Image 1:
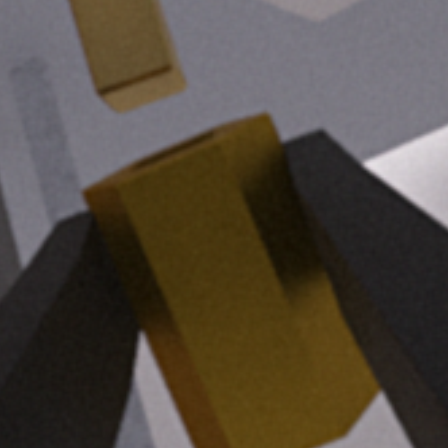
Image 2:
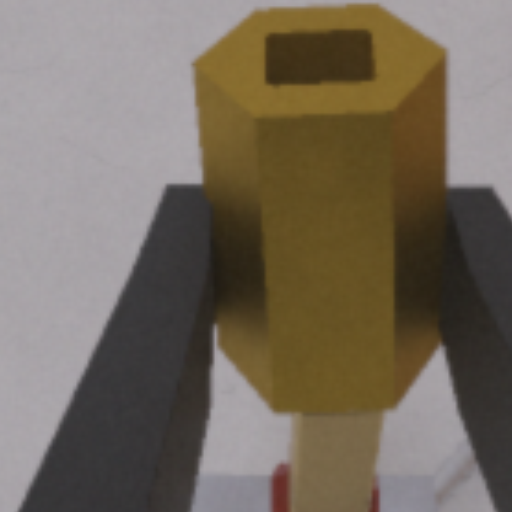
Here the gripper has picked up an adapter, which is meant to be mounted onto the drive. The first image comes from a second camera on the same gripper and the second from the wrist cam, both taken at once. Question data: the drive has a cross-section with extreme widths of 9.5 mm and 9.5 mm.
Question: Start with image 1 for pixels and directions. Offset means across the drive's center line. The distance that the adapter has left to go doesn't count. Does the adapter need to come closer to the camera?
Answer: No.
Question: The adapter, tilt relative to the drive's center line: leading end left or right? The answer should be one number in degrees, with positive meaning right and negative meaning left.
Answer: -6
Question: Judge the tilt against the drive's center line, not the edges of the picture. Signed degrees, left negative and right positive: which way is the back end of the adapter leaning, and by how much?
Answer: +6°
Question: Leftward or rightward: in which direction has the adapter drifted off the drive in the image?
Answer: Rightward
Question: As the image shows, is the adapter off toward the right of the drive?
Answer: Yes
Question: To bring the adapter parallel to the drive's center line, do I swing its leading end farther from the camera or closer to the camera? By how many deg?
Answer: farther, 20 degrees
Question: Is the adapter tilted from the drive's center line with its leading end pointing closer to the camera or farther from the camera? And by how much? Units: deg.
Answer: closer, 20 degrees
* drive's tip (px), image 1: (144, 93)
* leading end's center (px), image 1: (173, 150)
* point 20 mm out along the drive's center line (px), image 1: (195, 256)
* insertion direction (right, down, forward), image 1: [-0.30, -0.91, 0.29]
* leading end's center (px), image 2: (330, 345)
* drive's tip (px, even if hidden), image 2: (340, 371)
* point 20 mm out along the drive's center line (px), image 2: (350, 272)
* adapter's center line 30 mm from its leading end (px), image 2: (321, 95)
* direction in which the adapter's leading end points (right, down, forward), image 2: [0.07, 0.86, 0.51]
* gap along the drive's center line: 8 mm
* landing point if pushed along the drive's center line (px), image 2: (327, 382)
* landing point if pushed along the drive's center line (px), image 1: (153, 86)
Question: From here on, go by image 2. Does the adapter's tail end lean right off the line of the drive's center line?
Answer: no
